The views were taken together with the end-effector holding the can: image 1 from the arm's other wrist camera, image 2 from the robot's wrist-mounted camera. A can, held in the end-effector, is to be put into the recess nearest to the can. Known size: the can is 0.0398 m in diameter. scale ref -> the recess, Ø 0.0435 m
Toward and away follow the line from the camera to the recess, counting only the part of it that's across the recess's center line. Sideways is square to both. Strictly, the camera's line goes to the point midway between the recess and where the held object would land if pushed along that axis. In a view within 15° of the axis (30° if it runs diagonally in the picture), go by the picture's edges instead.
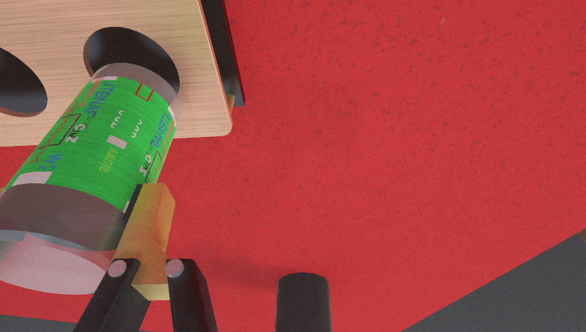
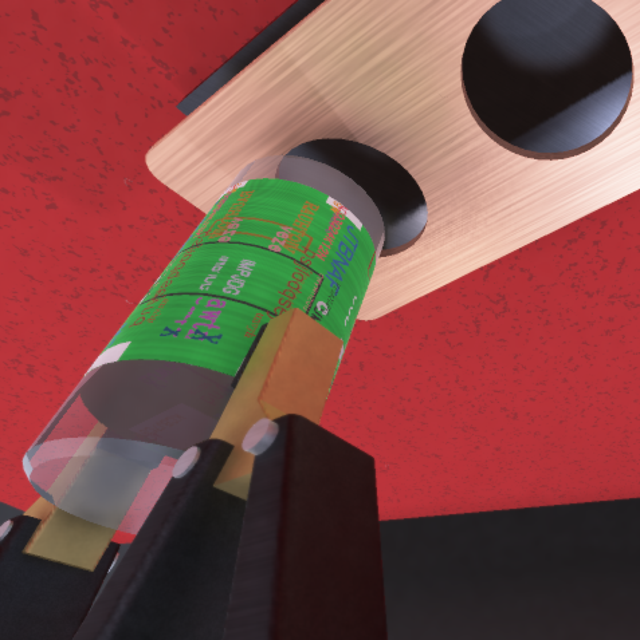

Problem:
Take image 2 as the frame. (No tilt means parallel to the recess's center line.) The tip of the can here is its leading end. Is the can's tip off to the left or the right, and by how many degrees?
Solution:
The right, 2.4°
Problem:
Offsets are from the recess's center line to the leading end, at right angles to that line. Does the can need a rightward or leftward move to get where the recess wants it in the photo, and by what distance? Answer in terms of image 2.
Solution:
Rightward, 8.6 mm
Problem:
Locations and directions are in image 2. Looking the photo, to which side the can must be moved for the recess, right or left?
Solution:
Right
